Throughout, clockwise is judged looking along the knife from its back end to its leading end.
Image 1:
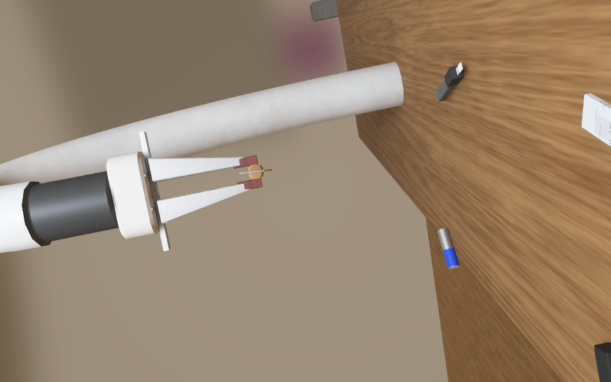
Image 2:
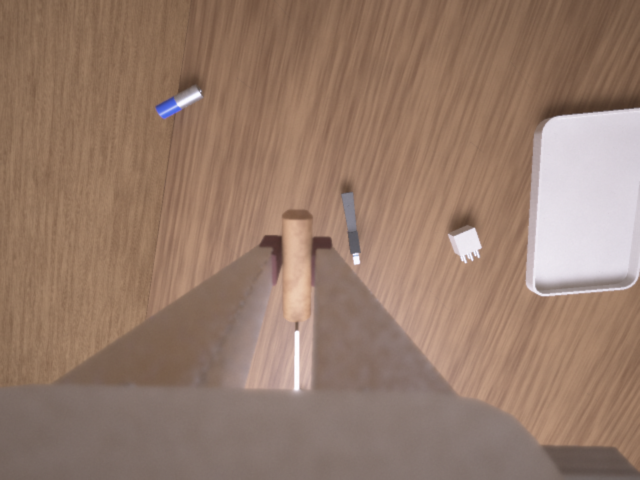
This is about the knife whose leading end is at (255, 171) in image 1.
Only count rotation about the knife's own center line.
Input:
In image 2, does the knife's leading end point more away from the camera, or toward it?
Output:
Away

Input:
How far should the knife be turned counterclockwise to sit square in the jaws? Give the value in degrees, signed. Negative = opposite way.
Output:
-5
